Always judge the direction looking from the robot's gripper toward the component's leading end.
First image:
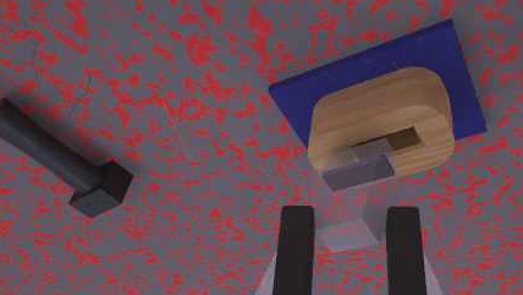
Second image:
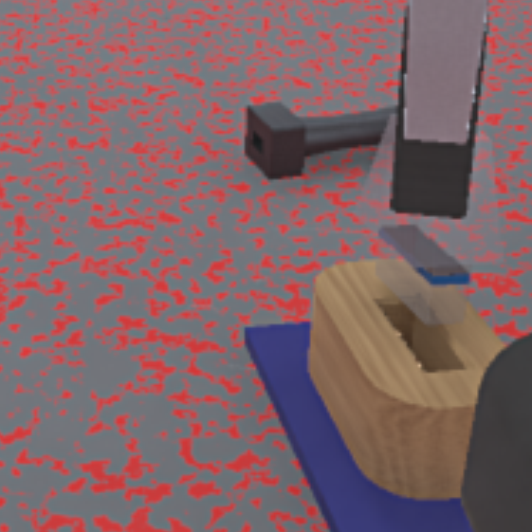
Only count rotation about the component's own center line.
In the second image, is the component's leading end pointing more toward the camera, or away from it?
Away
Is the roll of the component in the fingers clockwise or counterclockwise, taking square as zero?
Counterclockwise
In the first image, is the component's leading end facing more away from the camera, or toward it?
Away
